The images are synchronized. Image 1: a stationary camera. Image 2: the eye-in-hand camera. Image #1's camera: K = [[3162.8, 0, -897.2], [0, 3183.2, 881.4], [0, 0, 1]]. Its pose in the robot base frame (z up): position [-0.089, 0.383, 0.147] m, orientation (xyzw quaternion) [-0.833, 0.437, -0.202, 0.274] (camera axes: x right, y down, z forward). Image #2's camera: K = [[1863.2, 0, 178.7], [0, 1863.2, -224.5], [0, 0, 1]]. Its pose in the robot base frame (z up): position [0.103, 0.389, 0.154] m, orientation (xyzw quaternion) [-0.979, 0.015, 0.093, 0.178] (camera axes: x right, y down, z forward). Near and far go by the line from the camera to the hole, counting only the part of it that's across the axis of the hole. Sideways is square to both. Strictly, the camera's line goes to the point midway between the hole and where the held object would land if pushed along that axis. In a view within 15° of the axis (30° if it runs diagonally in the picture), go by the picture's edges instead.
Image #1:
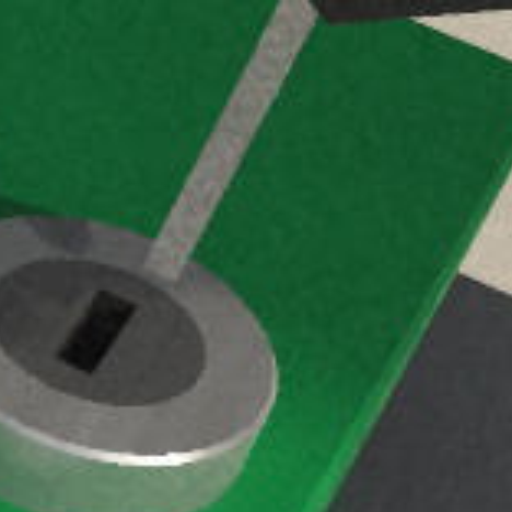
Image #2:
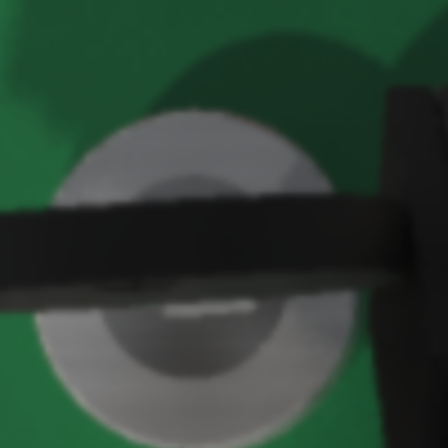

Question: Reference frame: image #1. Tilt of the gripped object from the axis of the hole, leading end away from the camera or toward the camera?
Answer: Toward
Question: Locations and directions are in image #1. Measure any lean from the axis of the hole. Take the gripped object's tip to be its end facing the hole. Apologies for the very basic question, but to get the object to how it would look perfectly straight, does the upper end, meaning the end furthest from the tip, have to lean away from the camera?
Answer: No
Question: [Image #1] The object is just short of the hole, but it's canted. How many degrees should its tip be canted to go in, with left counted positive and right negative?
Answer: -3°
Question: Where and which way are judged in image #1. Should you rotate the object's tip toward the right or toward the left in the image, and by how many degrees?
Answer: Toward the right, 3°
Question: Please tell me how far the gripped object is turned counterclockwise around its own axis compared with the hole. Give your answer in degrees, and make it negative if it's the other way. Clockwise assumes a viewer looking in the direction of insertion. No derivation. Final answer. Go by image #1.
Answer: 3
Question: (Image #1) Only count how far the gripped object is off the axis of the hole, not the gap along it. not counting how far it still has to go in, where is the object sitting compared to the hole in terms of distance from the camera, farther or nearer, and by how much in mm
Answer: farther, 1 mm
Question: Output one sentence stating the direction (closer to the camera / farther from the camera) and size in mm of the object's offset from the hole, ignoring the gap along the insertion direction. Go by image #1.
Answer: The object is 1 mm farther from the camera.
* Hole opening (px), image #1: (95, 331)
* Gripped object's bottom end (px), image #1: (162, 267)
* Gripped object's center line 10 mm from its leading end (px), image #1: (236, 128)
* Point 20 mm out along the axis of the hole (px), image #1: (213, 64)
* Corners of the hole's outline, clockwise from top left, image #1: (100, 288), (138, 306), (91, 375), (52, 357)
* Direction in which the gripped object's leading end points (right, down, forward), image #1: [-0.20, 0.68, 0.70]
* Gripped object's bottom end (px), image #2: (198, 297)
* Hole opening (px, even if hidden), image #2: (191, 275)
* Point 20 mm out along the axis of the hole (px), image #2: (130, 242)
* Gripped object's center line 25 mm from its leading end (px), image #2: (172, 277)
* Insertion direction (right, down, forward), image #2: [0.19, 0.35, 0.92]
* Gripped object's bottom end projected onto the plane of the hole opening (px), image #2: (212, 304)
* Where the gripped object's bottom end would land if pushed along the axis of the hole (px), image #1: (133, 332)
